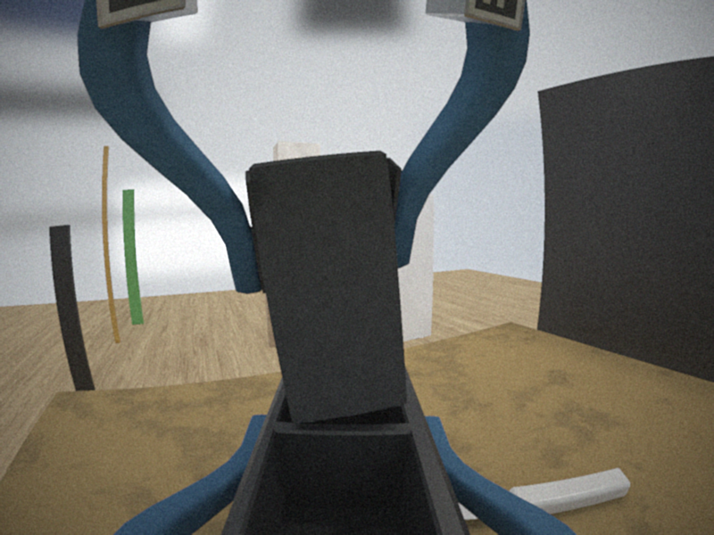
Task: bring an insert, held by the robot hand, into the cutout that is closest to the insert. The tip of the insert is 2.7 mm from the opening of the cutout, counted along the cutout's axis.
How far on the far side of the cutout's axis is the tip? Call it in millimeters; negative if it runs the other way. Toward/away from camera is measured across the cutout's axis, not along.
-3
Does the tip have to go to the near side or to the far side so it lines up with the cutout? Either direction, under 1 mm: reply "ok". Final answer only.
far side
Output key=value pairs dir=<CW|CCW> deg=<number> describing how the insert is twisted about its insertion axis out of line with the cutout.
dir=CCW deg=8
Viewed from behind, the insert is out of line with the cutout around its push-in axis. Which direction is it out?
Counterclockwise
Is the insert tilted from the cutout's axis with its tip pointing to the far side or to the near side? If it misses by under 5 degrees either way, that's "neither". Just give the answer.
neither
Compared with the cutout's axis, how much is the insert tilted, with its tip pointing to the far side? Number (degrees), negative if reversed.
+3
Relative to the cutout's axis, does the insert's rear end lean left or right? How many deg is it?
left, 7 degrees
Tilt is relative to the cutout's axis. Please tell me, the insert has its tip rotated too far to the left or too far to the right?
Too far to the right.
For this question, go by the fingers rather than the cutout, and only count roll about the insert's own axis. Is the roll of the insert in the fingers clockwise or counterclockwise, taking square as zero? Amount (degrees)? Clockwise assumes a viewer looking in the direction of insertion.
clockwise, 7 degrees
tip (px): (343, 389)
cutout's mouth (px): (343, 392)
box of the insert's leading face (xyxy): [296, 361, 402, 423]
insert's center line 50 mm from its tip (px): (323, 241)
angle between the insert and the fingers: 30 degrees
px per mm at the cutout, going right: 2.9
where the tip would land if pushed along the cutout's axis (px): (343, 396)
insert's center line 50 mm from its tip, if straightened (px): (344, 239)
